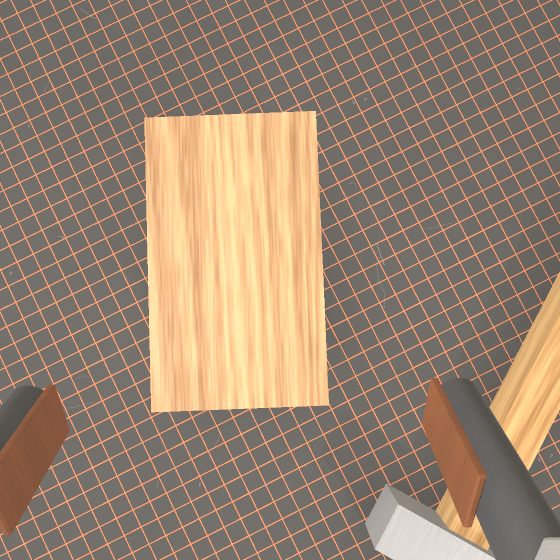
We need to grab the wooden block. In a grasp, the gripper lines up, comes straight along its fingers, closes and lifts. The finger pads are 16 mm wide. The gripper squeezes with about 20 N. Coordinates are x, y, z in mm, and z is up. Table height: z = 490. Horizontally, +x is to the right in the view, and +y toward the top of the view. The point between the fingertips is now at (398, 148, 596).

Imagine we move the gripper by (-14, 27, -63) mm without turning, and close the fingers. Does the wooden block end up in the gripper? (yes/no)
yes
